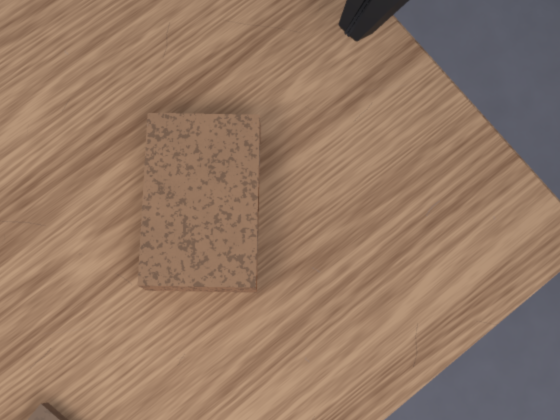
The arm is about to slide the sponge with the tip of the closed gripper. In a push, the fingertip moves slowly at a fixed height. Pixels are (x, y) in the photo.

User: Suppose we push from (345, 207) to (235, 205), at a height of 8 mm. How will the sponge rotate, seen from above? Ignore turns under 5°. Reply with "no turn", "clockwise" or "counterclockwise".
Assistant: no turn
